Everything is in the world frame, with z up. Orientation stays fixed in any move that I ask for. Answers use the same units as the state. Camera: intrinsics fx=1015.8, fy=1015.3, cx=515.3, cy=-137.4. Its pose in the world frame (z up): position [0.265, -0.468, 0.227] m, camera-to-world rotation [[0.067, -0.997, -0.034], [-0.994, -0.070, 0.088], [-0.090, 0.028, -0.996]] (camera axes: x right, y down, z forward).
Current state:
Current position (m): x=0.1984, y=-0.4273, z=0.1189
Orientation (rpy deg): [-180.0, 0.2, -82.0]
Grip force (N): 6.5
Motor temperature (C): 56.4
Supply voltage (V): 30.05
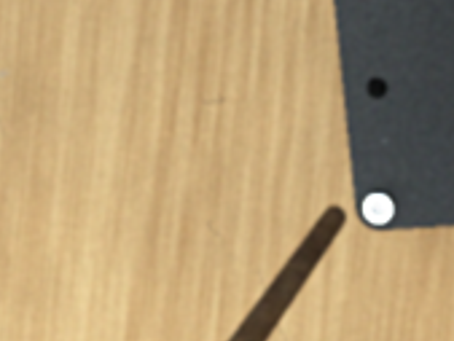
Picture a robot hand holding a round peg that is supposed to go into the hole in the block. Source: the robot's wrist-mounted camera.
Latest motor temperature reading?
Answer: 56.4 C

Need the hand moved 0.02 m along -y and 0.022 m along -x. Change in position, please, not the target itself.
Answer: x=-0.0220, y=-0.0200, z=0.0000

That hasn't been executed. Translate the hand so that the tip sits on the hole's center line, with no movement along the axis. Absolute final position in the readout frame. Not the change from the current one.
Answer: x=0.2091, y=-0.4238, z=0.1189
